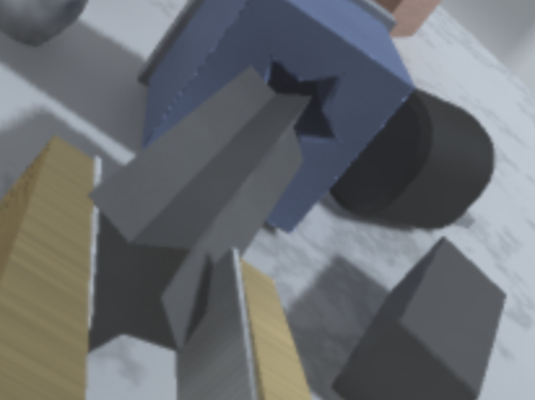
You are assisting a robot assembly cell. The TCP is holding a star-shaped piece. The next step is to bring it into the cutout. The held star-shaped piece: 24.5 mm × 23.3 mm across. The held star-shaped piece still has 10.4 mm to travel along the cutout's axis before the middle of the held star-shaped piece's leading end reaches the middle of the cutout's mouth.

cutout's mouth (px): x=291, y=110
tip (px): x=262, y=121
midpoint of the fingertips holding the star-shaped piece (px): x=139, y=235
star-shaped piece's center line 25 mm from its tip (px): x=236, y=149
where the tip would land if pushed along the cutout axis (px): x=260, y=101
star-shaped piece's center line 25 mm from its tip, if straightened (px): x=269, y=175
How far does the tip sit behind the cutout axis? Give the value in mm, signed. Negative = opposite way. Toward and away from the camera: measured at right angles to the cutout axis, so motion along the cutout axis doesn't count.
-3.6
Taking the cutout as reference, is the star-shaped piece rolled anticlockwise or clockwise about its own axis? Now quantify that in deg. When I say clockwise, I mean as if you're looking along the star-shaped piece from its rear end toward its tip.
6° clockwise
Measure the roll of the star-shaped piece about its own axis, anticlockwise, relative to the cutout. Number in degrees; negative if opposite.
-6
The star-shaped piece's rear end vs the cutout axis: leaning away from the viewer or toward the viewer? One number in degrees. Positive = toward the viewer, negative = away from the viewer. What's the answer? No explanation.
+15
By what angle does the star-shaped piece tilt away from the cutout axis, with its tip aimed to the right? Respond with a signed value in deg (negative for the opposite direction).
+13
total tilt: 20°
